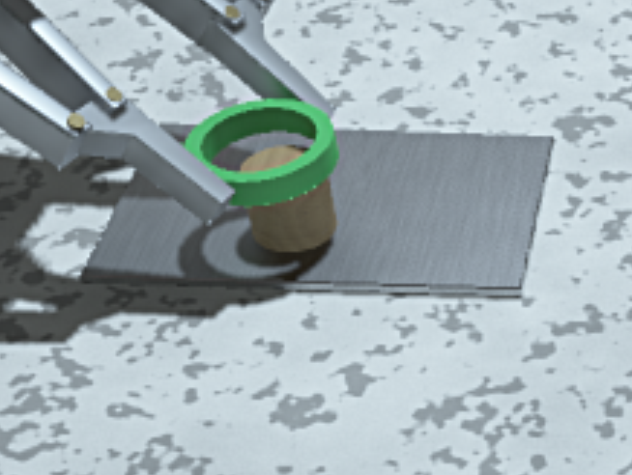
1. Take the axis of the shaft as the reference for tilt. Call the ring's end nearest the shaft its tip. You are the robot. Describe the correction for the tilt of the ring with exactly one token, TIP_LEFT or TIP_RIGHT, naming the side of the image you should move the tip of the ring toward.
TIP_LEFT
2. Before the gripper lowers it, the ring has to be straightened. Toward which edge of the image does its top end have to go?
Right
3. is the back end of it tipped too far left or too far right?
left
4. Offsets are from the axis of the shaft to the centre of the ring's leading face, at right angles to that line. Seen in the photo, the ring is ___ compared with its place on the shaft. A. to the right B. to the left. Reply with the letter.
B
